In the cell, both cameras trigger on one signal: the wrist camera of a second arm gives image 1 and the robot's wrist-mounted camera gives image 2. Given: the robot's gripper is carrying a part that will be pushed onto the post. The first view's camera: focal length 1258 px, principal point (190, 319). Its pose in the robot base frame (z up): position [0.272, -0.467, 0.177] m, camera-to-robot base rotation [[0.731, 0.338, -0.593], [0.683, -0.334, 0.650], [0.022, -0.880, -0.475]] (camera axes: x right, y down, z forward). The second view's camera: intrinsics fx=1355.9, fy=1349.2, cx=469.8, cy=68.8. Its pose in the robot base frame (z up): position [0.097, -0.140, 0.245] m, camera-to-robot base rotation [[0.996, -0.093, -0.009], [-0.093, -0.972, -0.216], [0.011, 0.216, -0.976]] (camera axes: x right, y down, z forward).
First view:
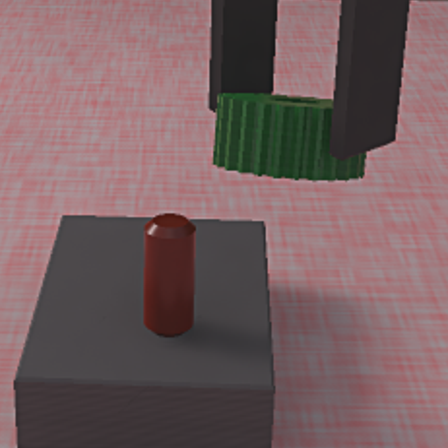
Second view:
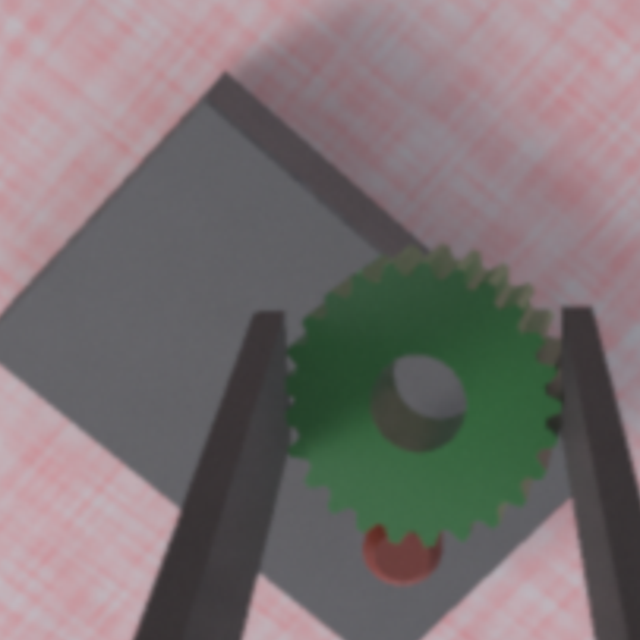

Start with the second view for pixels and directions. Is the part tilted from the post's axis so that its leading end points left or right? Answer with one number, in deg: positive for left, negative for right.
-9
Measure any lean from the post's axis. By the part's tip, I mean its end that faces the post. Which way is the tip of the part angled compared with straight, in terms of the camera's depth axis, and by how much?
Away from the camera, 11°
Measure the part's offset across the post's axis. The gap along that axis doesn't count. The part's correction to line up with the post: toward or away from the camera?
Away
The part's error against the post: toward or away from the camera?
Toward
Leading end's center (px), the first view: (287, 169)
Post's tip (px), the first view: (170, 220)
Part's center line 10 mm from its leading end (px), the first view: (291, 130)
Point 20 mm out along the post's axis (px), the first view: (171, 143)
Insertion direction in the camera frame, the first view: [-0.02, 0.88, 0.48]
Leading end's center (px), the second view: (438, 374)
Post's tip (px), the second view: (402, 556)
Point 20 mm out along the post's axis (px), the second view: (397, 635)
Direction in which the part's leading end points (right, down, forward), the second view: [0.14, -0.01, 0.99]
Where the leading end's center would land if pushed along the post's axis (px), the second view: (438, 354)
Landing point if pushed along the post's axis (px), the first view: (286, 193)
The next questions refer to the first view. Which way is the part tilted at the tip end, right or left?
Left
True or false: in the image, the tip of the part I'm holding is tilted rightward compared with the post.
False
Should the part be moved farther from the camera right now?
No
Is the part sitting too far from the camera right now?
Yes
